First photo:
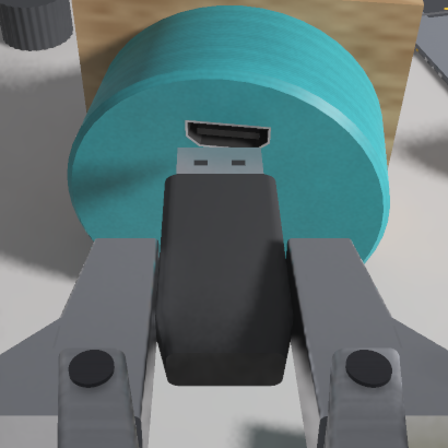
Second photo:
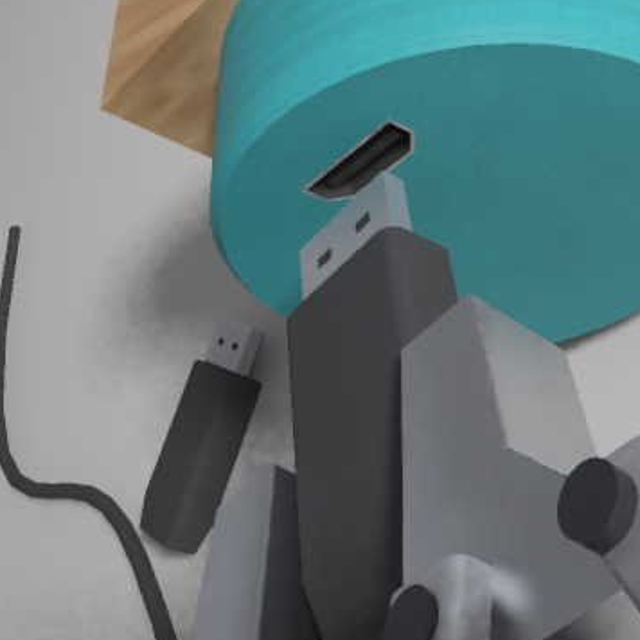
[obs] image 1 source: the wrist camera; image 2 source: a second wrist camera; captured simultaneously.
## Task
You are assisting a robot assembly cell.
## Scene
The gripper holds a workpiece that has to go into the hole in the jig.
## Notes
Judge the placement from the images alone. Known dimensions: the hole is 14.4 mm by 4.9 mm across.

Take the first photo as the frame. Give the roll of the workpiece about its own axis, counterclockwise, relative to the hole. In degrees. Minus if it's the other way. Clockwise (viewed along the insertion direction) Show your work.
Across its tip, its midline runs from [177, 157] to [260, 157]
Matched to the hole, that would run from [177, 157] to [260, 157]
So it's rolled about 0°
Answer: 0
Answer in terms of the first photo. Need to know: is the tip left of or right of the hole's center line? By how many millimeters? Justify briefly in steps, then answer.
Tip at [219, 157], hole at [227, 136]
Gap along the axis ≈ 6.9 mm
Pushed straight in, it lands at [223, 132]
Its miss has a component of 4.3 px left
Scale that way ≈ 5.6 px/mm
Offset = 4.3 / 5.6 = 0.8 mm
Answer: 0.8 mm left
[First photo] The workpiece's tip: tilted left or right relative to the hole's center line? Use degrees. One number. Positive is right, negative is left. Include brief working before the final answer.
Tip at [219, 157]
30 mm back along its center line: [223, 295]
If it were straight, that would be at [191, 297]
The difference has a component of 30.7 px right
At about 7.38 px/mm, that's 30.7 / 7.38 = 4.2 mm
Its tail end leans asin(4.2 / 30) = 8° that way, so its tip points left
Answer: -8
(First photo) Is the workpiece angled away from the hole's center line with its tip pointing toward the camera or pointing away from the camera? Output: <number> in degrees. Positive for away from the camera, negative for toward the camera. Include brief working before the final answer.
Tip at [219, 157]
30 mm back along its center line: [223, 295]
If it were straight, that would be at [191, 297]
The difference has a component of 6.8 px toward the camera
At about 4.66 px/mm, that's 6.8 / 4.66 = 1.5 mm
Its tail end leans asin(1.5 / 30) = 3° that way, so its tip points away from the camera
Answer: 3
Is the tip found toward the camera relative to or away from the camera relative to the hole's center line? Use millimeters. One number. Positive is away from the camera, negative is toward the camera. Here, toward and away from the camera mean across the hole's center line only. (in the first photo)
-0.7
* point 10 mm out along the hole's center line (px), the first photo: [220, 172]
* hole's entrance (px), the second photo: [363, 165]
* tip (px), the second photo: [356, 217]
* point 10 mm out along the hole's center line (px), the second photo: [367, 242]
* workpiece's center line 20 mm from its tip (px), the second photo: [378, 379]
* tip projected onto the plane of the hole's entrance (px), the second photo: [354, 165]
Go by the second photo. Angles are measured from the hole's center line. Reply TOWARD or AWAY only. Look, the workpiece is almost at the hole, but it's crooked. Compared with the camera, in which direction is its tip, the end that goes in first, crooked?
AWAY
